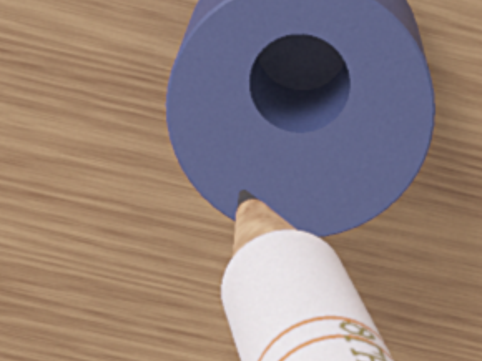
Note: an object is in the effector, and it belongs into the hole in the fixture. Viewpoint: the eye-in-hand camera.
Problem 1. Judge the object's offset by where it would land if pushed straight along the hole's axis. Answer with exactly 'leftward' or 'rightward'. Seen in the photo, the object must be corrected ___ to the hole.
rightward
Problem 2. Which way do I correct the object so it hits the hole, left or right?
right
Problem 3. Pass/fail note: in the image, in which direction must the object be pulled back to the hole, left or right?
Right
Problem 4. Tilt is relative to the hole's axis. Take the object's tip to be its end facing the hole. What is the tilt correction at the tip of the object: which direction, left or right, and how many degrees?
Right, 12°
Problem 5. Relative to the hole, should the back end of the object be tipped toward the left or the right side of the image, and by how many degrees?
Toward the left side, 12 degrees
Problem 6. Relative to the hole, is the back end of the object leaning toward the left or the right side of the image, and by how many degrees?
Toward the right side, 12 degrees
